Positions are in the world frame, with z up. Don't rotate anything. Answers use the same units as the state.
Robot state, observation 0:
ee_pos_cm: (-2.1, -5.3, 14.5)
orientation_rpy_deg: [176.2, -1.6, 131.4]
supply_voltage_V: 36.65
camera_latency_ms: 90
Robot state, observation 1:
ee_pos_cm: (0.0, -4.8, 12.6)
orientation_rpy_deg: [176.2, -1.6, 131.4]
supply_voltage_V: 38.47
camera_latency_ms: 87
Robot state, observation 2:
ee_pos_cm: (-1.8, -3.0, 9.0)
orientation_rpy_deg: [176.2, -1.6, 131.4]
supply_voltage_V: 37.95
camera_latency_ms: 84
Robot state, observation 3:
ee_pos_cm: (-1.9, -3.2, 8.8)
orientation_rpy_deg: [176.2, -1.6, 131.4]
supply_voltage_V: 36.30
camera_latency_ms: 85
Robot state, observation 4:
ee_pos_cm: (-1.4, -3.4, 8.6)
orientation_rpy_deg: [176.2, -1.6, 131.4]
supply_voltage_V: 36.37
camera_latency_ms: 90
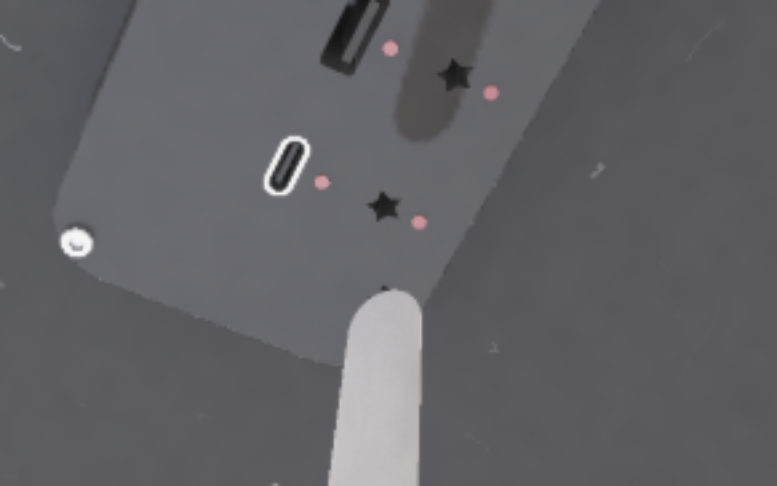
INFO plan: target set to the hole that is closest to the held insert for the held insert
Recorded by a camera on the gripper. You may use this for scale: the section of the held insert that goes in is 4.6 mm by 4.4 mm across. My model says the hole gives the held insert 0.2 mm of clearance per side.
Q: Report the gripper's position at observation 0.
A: (-2.1, -5.3, 14.5)

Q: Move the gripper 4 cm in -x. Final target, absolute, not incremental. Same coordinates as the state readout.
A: (-5.4, -3.4, 8.6)

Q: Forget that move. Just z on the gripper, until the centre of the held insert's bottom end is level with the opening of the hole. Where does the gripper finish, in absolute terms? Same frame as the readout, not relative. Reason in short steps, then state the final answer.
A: Now at (-1.4, -3.4, 8.6)
Move by (0.0, 0.0, -2.6)
x: -1.4 + 0.0 = -1.4
y: -3.4 + 0.0 = -3.4
z: 8.6 - 2.6 = 6.0
=> (-1.4, -3.4, 6.0)
